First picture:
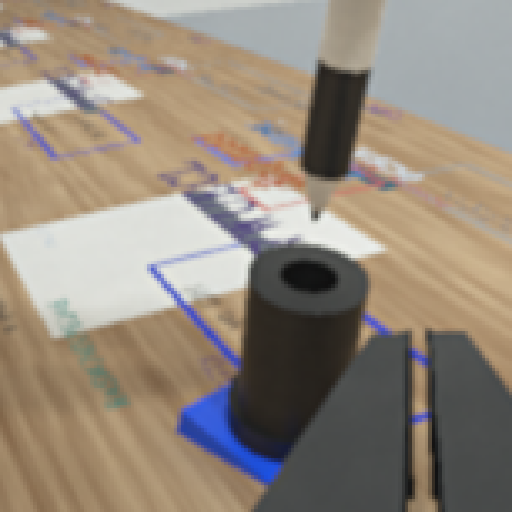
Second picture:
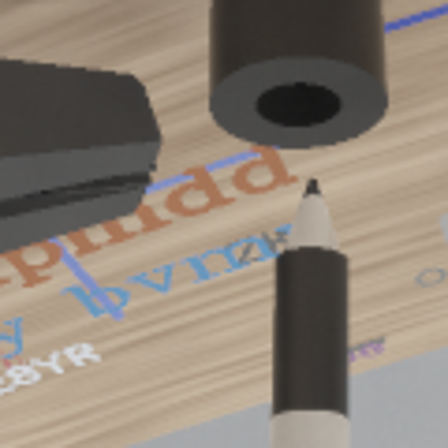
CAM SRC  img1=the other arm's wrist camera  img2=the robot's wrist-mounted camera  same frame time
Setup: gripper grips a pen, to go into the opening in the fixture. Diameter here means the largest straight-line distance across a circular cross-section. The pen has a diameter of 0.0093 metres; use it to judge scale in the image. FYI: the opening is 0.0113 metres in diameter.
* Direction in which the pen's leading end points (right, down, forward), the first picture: [-0.22, 0.80, 0.55]
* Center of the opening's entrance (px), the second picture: (298, 105)
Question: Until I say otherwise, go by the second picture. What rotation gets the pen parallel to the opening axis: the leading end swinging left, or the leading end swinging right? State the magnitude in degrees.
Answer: Left, 2°
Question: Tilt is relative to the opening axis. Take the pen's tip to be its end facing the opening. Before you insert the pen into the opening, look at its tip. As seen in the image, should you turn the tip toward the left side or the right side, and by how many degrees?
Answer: The left side, 2 degrees
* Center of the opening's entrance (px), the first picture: (309, 276)
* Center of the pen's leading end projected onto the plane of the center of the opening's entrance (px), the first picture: (307, 271)
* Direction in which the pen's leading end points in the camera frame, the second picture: [0.01, -0.98, 0.22]
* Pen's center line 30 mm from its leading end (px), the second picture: (310, 403)
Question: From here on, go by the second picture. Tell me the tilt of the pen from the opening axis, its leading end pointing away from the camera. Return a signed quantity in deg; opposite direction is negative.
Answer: -1
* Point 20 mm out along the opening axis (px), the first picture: (322, 183)
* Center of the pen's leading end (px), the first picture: (314, 221)
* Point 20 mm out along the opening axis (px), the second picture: (301, 242)
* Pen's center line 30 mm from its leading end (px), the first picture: (343, 71)
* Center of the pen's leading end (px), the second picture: (312, 179)
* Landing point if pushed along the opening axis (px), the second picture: (310, 105)
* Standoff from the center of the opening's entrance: 11 mm
